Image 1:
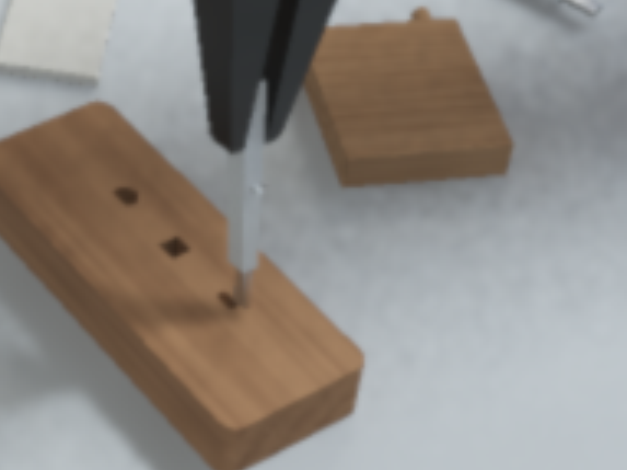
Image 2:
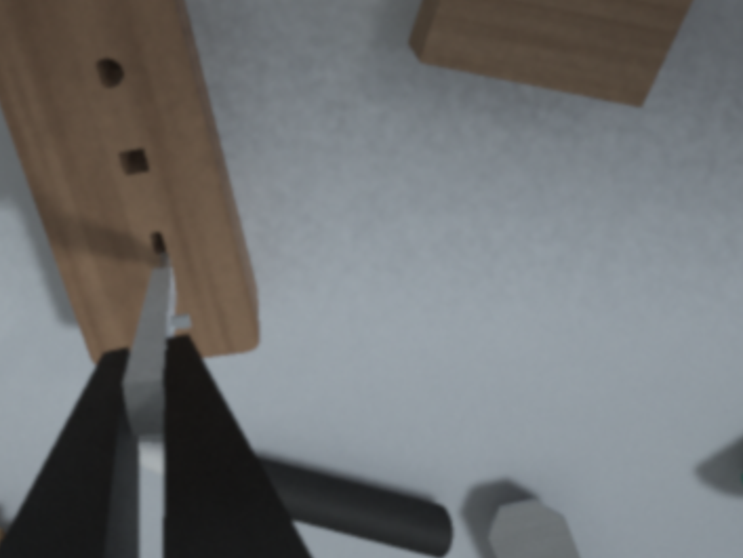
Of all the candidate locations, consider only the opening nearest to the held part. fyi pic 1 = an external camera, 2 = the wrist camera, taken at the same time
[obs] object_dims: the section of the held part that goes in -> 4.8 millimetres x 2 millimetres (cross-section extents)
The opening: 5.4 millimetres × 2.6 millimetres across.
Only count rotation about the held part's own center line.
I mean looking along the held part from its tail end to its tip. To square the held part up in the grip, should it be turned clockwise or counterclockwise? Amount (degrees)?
6 degrees counterclockwise
